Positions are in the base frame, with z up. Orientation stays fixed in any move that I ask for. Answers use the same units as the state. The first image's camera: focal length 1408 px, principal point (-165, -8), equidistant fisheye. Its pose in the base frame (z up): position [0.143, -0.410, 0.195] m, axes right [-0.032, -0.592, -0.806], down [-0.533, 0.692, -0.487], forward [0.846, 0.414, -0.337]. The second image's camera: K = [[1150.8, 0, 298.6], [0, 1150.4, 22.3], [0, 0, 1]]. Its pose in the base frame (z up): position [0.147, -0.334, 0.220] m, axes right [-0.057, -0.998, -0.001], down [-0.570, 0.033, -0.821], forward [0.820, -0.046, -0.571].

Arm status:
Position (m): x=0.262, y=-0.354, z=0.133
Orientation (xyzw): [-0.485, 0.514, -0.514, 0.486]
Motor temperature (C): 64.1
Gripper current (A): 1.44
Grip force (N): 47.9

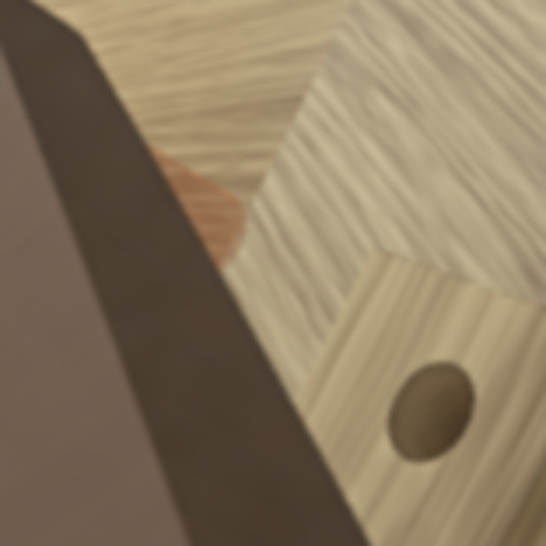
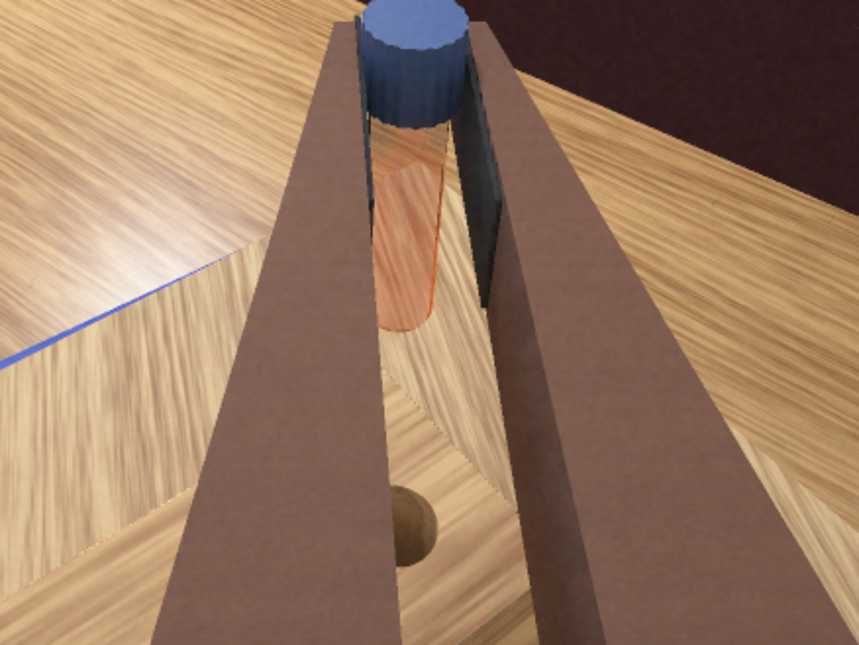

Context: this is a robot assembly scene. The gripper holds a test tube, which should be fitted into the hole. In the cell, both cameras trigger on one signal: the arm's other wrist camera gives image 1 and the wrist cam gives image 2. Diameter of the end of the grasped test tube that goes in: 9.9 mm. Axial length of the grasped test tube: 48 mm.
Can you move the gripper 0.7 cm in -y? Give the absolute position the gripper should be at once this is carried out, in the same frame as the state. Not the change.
x=0.262, y=-0.361, z=0.133
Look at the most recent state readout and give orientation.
[-0.485, 0.514, -0.514, 0.486]
